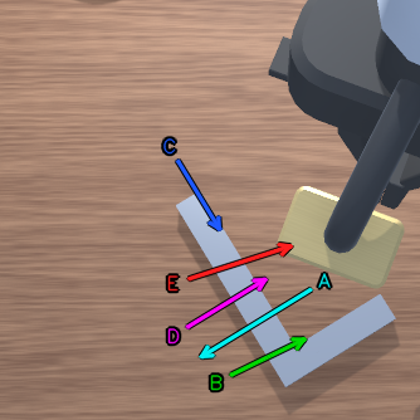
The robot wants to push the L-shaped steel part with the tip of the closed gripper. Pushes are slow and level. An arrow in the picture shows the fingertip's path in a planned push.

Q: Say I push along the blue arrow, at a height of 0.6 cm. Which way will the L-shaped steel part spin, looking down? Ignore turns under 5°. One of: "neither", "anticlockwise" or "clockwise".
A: neither
